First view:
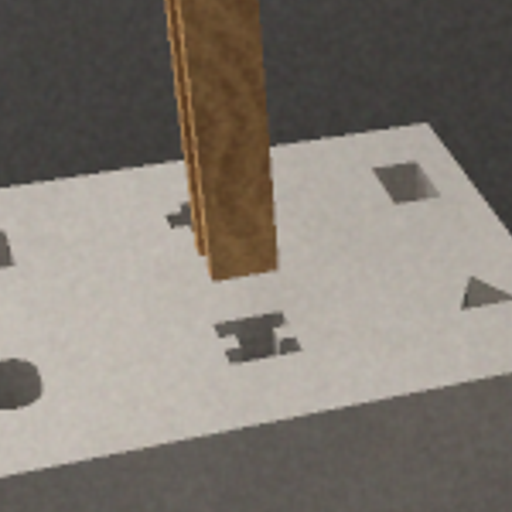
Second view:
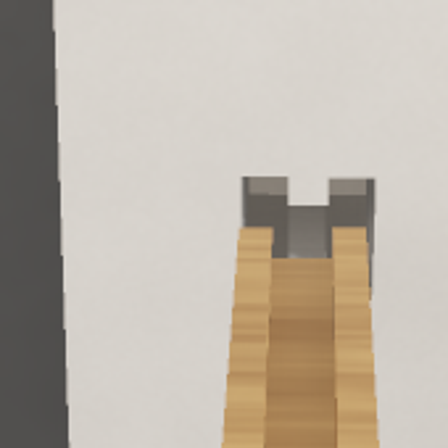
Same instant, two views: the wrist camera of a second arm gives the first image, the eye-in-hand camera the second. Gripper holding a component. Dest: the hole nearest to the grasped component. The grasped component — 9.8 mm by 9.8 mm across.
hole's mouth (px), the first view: (257, 337)
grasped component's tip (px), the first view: (236, 258)
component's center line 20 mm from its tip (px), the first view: (223, 125)
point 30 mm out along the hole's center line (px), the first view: (239, 150)
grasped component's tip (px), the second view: (301, 285)
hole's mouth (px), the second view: (307, 239)
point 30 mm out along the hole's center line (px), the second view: (307, 401)
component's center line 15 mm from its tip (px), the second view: (301, 371)
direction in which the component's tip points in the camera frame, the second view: [0.04, -0.43, 0.90]
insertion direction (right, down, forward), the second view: [0.04, -0.43, 0.90]
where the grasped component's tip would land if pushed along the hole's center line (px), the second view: (302, 217)
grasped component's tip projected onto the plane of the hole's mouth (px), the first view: (245, 341)

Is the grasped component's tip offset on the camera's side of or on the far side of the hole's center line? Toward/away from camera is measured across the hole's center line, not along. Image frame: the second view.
camera's side

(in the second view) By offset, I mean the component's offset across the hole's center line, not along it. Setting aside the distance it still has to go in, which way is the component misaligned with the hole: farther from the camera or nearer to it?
Nearer

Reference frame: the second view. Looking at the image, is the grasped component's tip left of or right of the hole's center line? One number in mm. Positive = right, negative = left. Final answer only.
-0.4

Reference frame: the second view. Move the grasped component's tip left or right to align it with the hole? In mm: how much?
0.4 mm right
